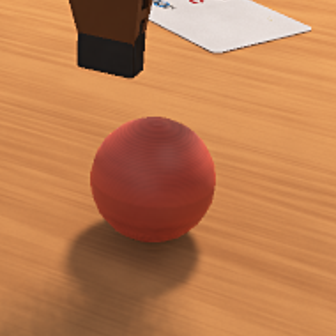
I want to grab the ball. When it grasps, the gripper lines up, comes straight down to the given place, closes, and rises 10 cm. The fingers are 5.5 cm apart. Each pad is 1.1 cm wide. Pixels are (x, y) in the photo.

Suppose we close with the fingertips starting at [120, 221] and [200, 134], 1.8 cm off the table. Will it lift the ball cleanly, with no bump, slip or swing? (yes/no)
yes
